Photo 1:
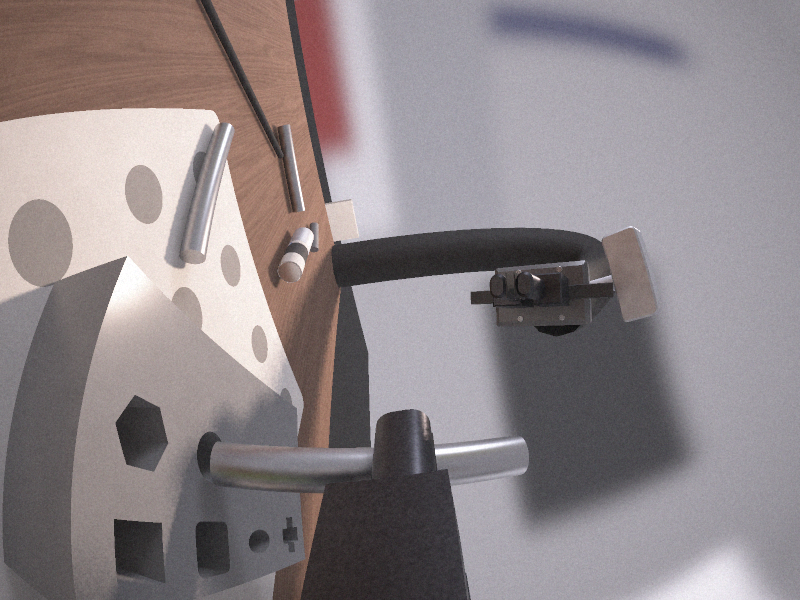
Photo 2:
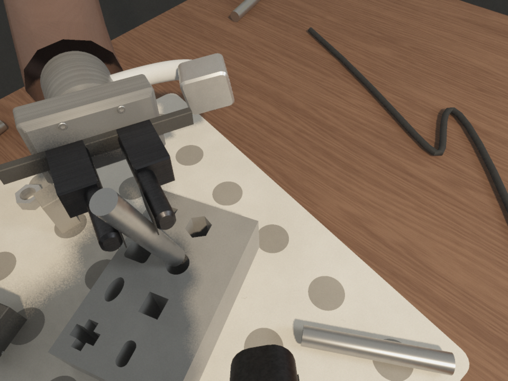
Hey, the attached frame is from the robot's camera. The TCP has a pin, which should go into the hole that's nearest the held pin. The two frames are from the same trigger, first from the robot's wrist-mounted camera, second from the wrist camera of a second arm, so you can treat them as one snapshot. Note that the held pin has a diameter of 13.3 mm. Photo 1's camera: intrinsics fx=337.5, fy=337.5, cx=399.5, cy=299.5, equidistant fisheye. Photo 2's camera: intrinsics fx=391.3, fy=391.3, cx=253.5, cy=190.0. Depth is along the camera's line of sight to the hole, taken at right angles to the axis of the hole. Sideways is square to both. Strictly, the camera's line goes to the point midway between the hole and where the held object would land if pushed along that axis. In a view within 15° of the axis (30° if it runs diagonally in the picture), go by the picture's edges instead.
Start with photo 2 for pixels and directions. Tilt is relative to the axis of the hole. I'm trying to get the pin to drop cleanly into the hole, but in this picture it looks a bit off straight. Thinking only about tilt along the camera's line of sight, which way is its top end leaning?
Toward the camera
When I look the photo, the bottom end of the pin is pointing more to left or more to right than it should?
right
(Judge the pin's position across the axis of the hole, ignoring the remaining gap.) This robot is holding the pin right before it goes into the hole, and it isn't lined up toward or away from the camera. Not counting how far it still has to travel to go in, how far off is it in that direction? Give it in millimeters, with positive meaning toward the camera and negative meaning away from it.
-3.3 mm
